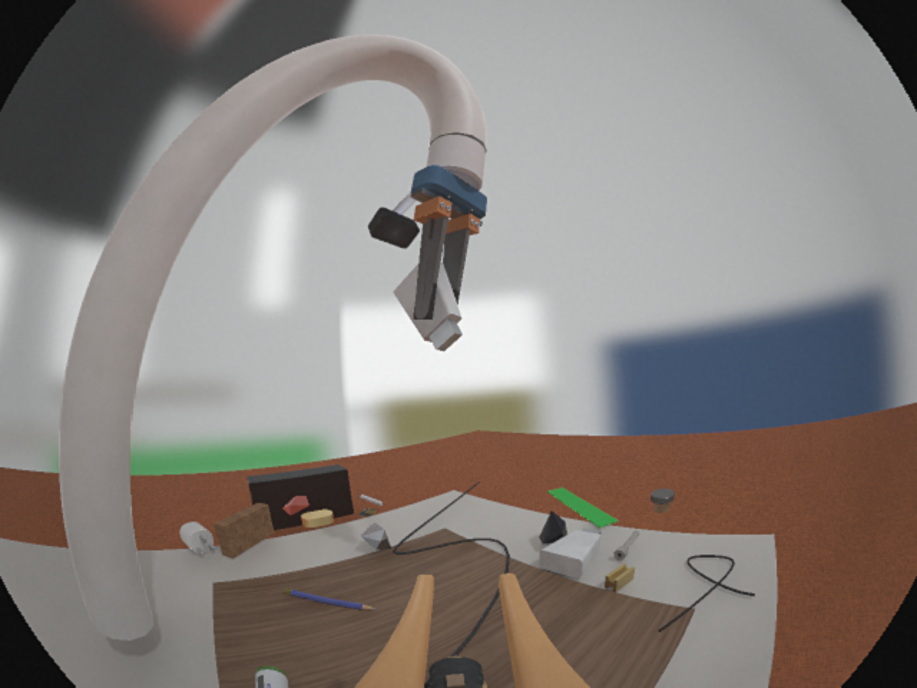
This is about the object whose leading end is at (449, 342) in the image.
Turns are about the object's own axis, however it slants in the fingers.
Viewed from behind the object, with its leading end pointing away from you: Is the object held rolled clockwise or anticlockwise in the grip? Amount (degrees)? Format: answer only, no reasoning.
5 degrees anticlockwise
